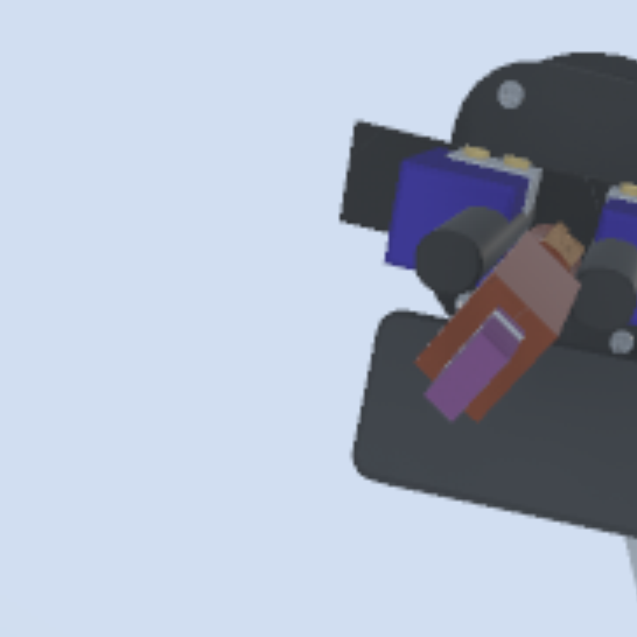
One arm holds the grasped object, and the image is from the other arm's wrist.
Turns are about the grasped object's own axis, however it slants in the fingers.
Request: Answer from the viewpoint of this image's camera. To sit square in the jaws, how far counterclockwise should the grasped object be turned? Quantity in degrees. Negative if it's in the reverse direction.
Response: 30
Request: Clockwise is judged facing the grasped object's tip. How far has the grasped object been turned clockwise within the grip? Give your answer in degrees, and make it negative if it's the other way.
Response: 30
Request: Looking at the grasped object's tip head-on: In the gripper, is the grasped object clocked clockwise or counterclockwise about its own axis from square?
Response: Clockwise
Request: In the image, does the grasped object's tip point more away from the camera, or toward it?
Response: Toward
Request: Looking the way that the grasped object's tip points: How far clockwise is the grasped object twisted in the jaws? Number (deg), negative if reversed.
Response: -30
